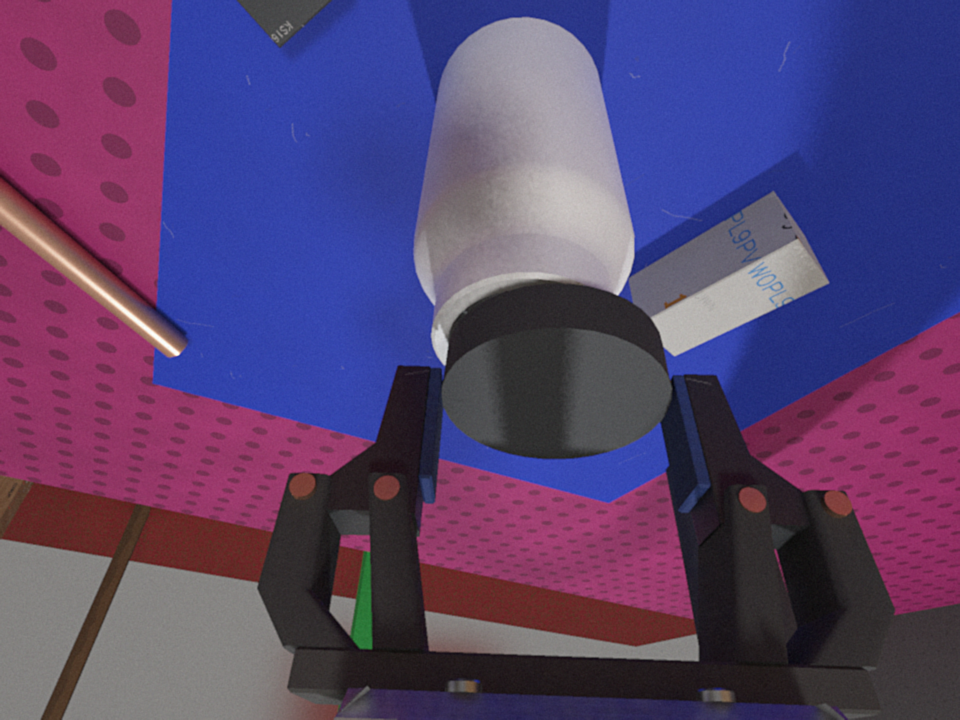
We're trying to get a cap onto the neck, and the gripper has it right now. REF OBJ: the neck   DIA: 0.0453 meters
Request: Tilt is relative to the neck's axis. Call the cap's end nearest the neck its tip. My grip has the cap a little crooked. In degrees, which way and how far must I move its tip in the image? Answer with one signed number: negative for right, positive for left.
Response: 2°

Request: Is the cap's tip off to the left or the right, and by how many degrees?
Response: The right, 2°

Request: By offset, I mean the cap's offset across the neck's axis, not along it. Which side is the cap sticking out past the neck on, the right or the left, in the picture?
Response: right

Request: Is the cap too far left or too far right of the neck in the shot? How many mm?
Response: Right, 6.4 mm
